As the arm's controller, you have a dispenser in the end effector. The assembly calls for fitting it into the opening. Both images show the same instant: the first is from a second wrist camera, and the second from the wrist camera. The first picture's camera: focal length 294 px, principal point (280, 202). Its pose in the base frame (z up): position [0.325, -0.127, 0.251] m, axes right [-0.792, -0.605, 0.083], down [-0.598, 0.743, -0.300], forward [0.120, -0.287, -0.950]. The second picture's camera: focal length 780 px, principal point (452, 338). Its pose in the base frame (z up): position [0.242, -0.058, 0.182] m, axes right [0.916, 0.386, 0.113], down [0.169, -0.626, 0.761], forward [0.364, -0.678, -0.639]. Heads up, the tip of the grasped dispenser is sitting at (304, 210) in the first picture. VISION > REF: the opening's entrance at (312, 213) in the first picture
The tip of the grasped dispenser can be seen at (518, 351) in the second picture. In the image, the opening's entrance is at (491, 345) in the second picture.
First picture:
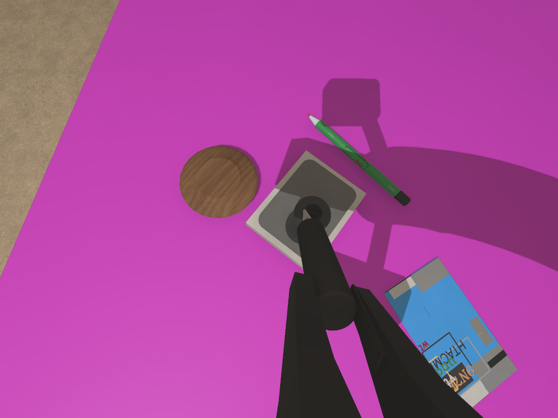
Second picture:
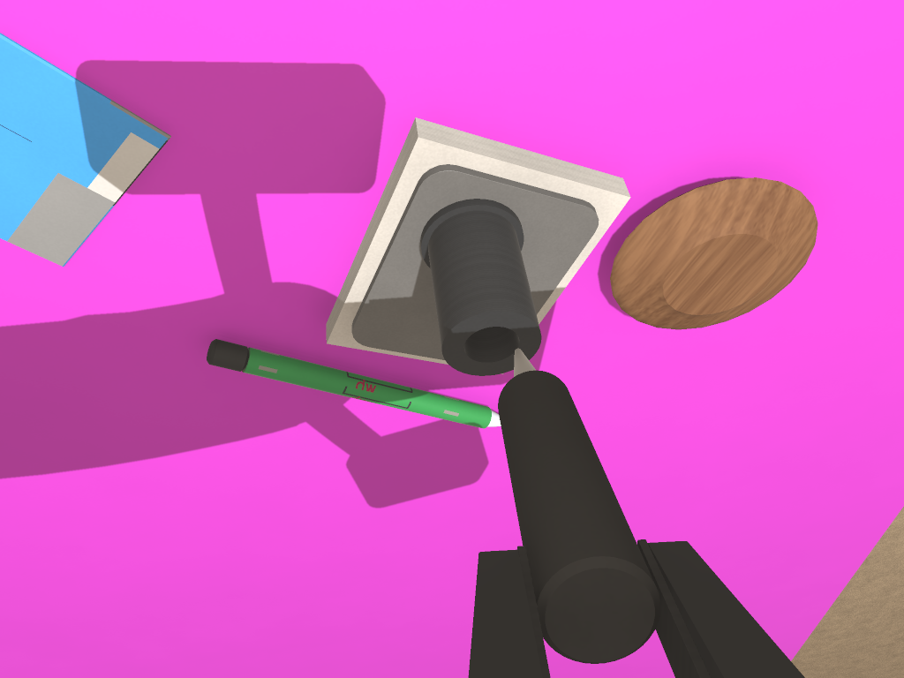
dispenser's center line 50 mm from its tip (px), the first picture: (313, 239)
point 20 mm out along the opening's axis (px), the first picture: (318, 205)
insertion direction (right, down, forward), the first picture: [-0.08, 0.30, 0.95]
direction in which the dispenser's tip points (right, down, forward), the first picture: [-0.01, -0.28, 0.96]
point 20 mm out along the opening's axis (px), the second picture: (503, 407)
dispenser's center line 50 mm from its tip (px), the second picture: (541, 426)
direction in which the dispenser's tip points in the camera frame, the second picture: [-0.01, -0.28, 0.96]
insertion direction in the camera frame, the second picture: [-0.11, -0.76, 0.64]
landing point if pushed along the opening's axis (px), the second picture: (515, 341)
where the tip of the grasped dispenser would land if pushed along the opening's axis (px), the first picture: (303, 211)

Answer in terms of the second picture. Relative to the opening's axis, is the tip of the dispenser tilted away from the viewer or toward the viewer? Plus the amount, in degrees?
away, 34°

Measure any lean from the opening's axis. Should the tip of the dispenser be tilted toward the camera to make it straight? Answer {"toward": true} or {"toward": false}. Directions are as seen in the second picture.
{"toward": true}

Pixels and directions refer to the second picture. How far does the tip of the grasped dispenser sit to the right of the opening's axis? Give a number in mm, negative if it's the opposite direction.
+6.4

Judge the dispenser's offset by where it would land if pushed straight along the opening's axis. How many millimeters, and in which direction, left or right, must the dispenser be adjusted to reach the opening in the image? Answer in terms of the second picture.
6.4 mm, left

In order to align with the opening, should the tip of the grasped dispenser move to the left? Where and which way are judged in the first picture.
no
